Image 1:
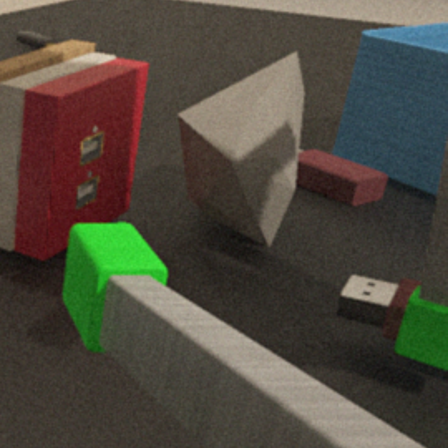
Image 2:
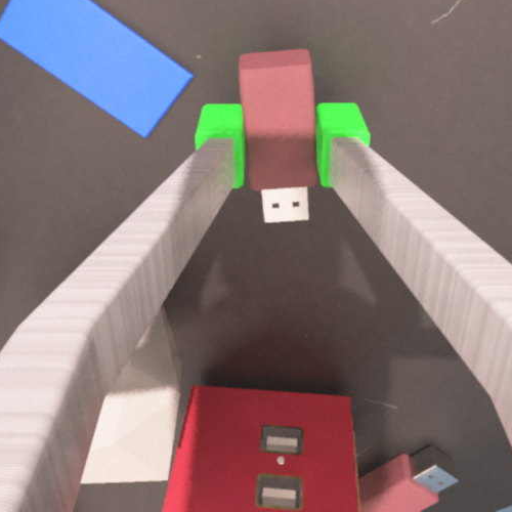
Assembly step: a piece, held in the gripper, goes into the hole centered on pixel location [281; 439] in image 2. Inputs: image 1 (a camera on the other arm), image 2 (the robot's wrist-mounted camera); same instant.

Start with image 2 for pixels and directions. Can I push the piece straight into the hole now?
No. Swing the piece's rear end 4° to the right and 3° further from the camera, pivoting on its tip. Roll it 5° clockwise, as seen from its rear end. Move the piece 0.009 m nearer to the camera. Then guide it straight in.
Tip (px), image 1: [343, 295]
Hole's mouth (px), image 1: [87, 192]
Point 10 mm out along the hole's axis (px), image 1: [113, 200]
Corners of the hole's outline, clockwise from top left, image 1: [78, 186], [97, 177], [95, 198], [76, 208]
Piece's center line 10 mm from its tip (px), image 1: [384, 305]
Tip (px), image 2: [286, 212]
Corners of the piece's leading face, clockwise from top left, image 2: [264, 205], [307, 202], [309, 220], [264, 223]
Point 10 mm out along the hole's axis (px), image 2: [282, 419]
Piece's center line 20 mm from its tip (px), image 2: [281, 150]
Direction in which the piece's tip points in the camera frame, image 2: [0.09, 0.89, 0.45]
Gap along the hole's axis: 0.083 m
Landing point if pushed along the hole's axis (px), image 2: [283, 414]
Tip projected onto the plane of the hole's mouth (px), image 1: [84, 215]

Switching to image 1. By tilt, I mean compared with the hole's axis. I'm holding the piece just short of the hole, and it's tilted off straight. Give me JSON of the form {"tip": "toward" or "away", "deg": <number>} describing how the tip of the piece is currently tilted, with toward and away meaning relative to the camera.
{"tip": "toward", "deg": 3}

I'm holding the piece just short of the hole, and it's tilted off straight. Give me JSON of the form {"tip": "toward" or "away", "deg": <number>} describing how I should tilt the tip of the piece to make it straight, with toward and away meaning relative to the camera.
{"tip": "away", "deg": 3}
